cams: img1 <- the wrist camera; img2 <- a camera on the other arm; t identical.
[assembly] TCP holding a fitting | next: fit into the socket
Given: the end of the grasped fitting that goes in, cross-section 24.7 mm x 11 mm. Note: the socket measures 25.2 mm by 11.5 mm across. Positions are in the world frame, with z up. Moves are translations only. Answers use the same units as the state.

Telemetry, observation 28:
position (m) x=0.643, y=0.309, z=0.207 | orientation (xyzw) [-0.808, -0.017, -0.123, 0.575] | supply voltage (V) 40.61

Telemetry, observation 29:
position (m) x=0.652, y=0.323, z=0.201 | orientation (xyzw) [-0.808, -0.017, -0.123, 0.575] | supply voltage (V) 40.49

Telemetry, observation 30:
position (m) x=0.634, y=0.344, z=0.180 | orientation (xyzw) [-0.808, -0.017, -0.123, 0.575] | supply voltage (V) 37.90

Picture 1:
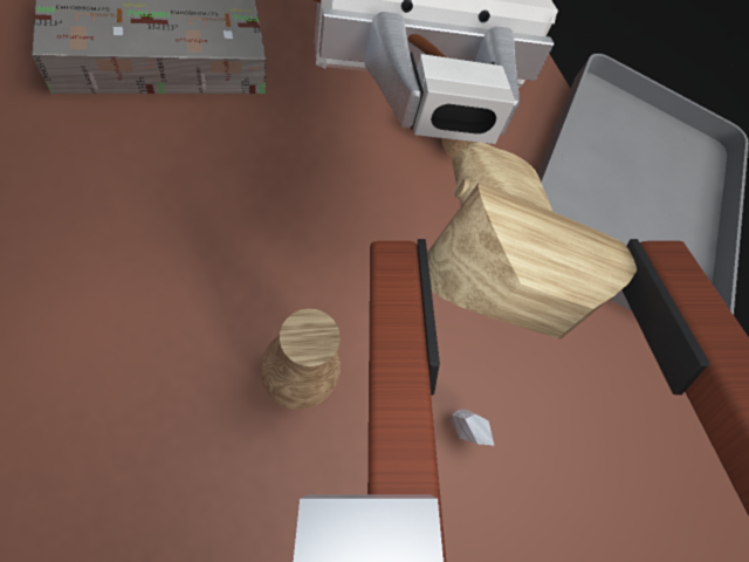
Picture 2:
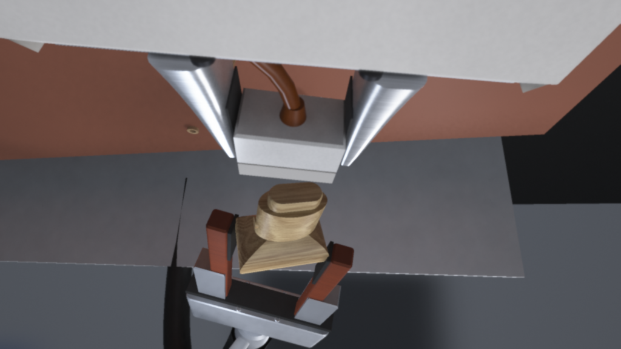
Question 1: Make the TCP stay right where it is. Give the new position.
x=0.634, y=0.344, z=0.180
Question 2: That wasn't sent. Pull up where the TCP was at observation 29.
x=0.652, y=0.323, z=0.201
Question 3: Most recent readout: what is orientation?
[-0.808, -0.017, -0.123, 0.575]
